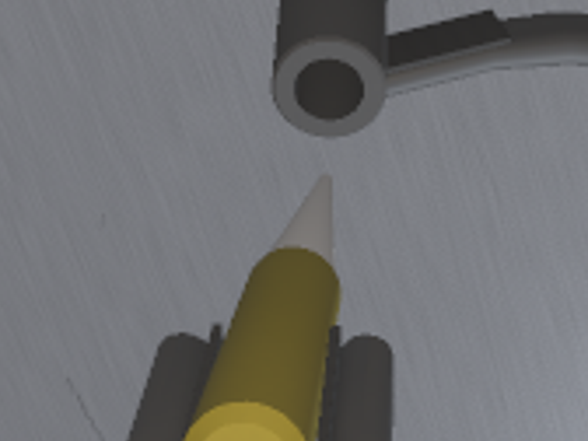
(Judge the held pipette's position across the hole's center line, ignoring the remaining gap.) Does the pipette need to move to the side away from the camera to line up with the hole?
No
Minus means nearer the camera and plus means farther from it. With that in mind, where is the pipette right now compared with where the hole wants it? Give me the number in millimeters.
+3 mm
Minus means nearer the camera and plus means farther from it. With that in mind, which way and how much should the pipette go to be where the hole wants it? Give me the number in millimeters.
-3 mm
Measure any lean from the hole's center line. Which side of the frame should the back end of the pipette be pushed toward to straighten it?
Right
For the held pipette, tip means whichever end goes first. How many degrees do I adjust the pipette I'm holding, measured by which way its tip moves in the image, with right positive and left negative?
-2°
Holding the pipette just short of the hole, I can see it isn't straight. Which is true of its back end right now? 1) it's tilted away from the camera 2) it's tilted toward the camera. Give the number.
2
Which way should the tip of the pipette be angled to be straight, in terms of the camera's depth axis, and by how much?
Toward the camera, 22°
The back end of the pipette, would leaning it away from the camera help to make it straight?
Yes
